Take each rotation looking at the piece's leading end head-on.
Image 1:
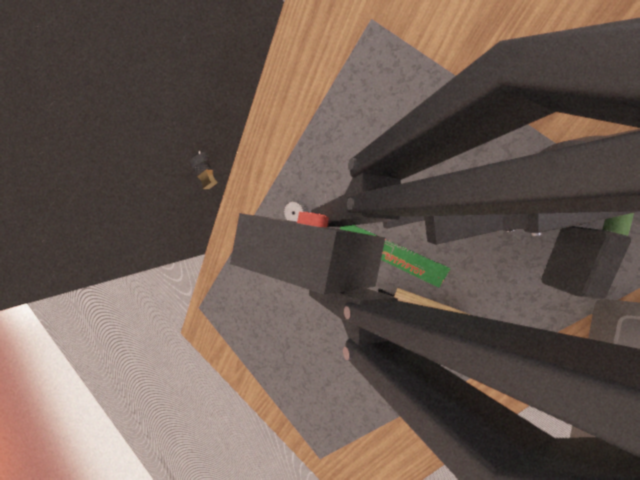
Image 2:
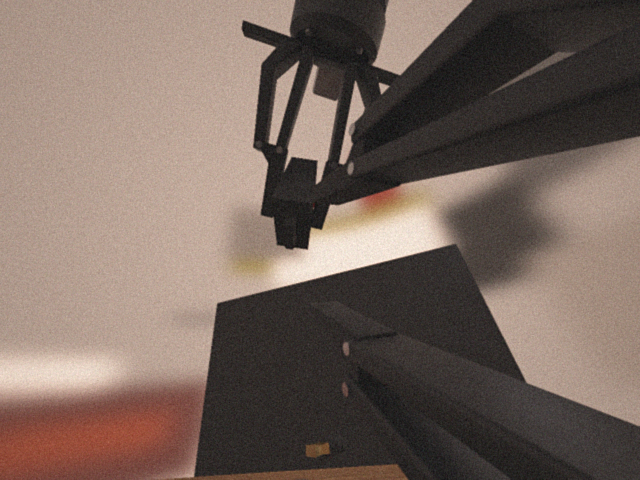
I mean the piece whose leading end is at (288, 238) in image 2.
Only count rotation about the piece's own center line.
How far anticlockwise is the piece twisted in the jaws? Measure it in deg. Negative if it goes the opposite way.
9.9

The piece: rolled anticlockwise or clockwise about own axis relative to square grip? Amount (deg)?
9.9 degrees anticlockwise

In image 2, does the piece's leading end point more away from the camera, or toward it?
Toward
